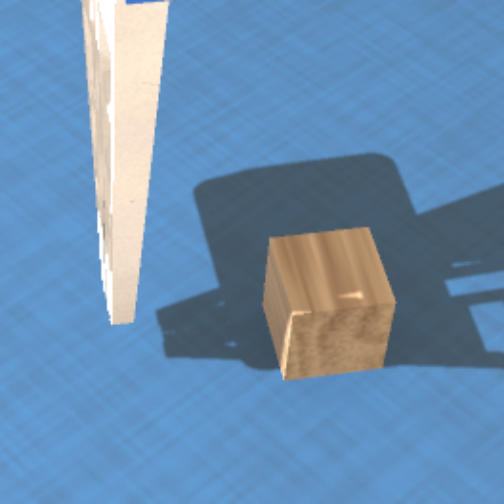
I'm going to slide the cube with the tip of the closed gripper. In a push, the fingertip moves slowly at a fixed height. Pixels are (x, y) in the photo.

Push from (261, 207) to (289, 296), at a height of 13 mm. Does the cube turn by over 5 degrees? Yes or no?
Yes
